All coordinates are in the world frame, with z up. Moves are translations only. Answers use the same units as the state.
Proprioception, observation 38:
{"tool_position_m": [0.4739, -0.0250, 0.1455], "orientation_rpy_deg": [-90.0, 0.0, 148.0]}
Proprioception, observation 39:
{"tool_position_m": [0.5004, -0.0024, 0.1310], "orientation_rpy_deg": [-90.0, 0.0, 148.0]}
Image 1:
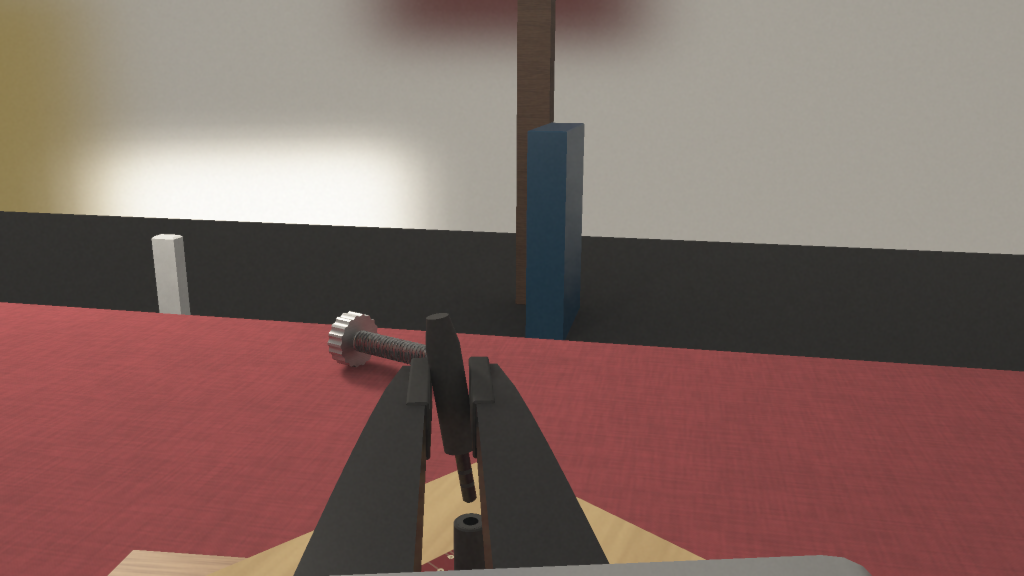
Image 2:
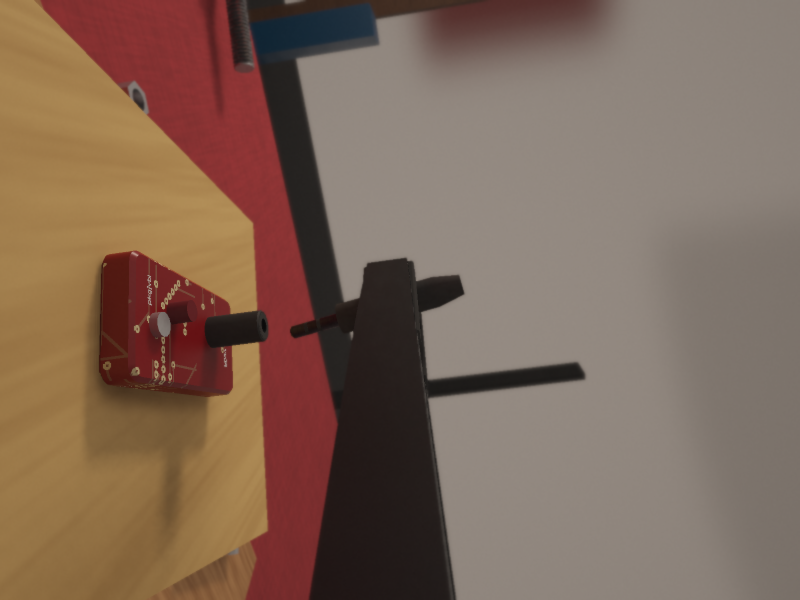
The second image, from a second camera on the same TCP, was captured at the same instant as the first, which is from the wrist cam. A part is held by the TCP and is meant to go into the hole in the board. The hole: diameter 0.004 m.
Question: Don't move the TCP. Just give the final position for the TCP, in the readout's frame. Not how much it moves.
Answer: [0.5004, -0.0024, 0.1310]
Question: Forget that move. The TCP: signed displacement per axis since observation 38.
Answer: [0.0265, 0.0226, -0.0145]
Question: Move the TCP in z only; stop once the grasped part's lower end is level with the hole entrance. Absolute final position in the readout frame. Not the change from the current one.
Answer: [0.5004, -0.0024, 0.1223]
